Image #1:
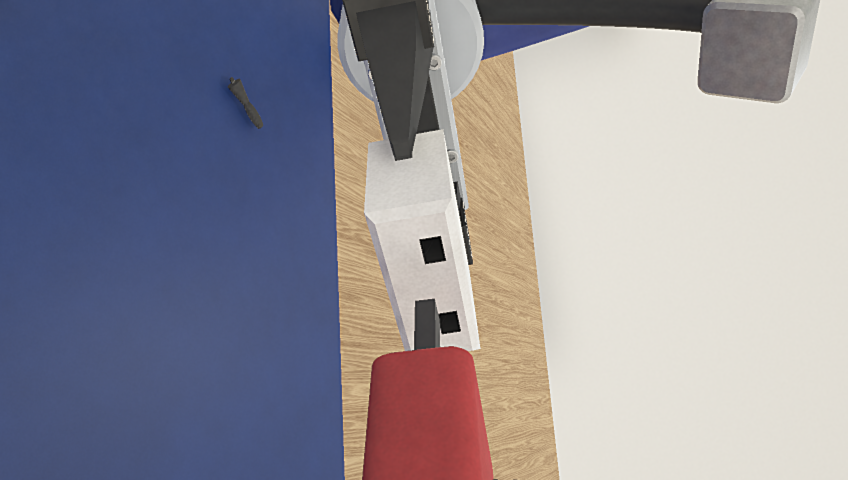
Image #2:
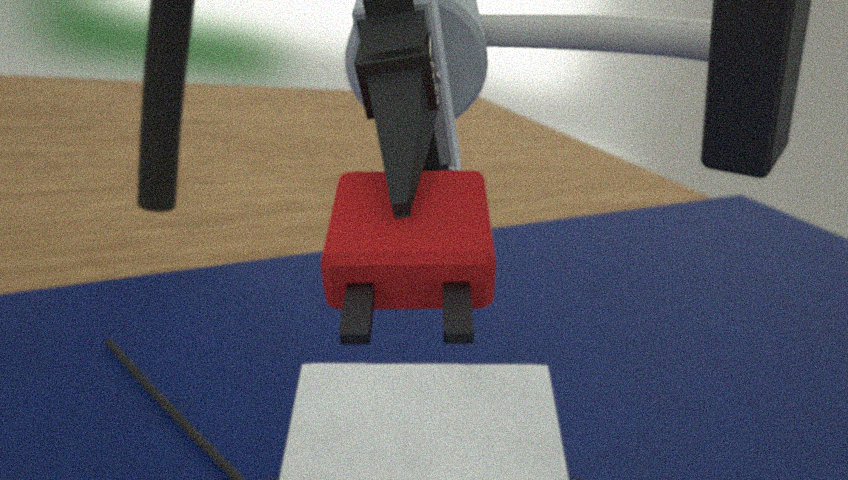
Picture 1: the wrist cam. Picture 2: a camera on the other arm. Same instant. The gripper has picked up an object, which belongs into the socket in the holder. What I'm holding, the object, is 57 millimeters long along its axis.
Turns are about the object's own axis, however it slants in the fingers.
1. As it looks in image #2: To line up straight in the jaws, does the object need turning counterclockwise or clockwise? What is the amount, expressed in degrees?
counterclockwise, 8 degrees
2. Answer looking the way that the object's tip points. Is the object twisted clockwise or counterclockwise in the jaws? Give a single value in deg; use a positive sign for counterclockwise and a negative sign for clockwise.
8
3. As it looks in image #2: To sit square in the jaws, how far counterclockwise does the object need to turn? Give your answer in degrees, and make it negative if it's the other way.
8
